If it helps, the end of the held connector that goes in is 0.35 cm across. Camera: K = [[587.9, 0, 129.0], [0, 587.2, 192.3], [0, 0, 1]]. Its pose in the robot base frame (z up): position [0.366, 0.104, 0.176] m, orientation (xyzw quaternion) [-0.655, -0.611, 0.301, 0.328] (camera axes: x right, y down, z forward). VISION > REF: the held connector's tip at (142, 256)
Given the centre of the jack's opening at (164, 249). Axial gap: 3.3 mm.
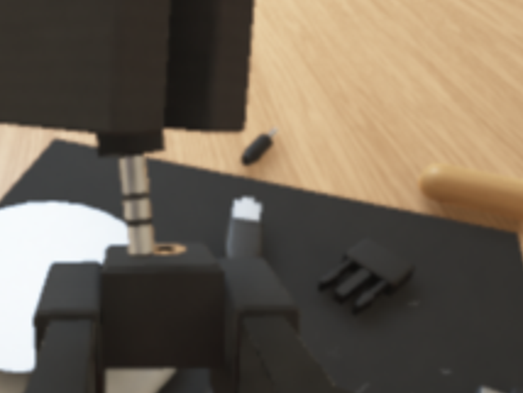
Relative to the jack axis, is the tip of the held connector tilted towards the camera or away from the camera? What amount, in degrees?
Can't tell exactly from this view: somewhere between 21° towards and 8° away. A closer look or another angle would help.

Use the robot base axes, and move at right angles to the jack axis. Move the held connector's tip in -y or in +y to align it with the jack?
+y

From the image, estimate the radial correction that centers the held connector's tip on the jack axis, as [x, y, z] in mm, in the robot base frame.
[-17.9, 5.7, -11.0]

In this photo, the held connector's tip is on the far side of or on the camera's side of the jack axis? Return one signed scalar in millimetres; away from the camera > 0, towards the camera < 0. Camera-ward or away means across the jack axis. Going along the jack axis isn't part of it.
-21.5

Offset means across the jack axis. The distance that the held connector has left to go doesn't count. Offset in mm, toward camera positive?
21.5 mm

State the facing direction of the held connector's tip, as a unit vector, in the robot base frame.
[0.60, 0.06, -0.80]

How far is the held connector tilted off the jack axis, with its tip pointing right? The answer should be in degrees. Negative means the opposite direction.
+5

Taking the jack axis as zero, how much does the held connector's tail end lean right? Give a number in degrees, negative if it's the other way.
-5

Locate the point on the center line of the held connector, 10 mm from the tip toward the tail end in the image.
(134, 183)

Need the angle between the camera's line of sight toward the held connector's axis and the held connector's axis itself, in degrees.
83

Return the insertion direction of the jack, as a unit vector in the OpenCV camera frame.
[0.01, 0.99, 0.10]

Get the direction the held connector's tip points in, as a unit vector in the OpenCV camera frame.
[0.10, 0.99, 0.01]

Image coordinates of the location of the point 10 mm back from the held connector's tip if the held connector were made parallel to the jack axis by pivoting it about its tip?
(141, 183)

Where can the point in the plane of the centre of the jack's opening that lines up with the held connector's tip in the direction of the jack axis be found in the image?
(142, 280)
